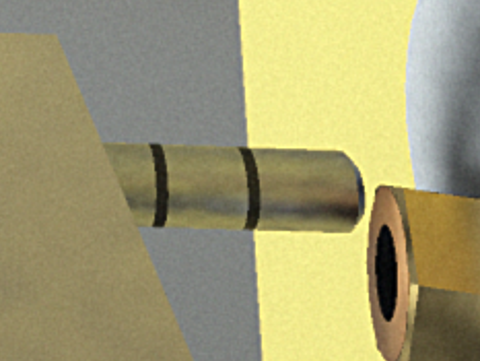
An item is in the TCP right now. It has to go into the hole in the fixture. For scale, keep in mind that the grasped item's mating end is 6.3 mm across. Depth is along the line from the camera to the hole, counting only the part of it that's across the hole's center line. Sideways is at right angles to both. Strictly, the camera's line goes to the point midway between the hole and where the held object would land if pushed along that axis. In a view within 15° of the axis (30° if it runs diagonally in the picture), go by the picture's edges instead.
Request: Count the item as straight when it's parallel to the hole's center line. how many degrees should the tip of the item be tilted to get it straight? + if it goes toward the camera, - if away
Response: +7.5°

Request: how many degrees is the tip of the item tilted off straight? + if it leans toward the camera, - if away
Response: -7.5°

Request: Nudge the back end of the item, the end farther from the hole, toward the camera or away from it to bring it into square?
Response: Away from it

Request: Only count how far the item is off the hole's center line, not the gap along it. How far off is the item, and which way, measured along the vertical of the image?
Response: 5.5 mm toward the top

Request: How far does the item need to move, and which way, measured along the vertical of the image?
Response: 5.5 mm toward the bottom

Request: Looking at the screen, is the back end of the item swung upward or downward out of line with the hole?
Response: downward

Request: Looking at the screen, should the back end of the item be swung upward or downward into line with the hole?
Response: upward

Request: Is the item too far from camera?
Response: Yes

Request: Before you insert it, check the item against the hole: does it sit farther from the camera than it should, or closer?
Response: Farther
